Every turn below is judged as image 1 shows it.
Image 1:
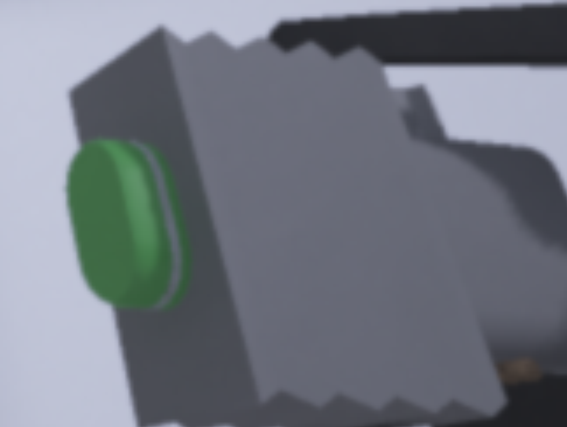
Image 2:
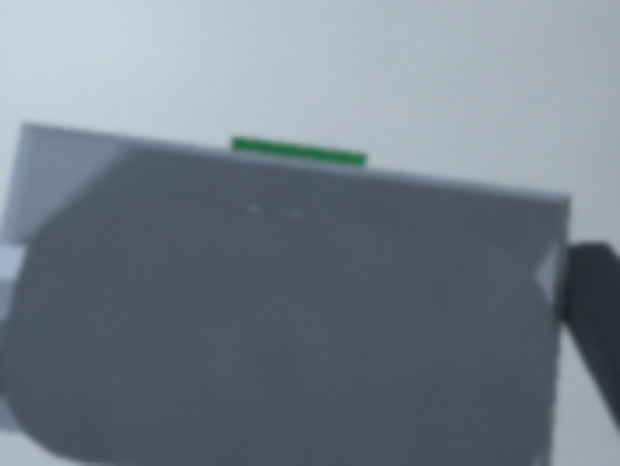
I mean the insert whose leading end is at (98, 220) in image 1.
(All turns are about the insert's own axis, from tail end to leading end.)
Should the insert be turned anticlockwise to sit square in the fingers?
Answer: no
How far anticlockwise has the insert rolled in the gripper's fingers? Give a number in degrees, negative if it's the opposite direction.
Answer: 12
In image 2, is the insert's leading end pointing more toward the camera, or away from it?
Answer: away
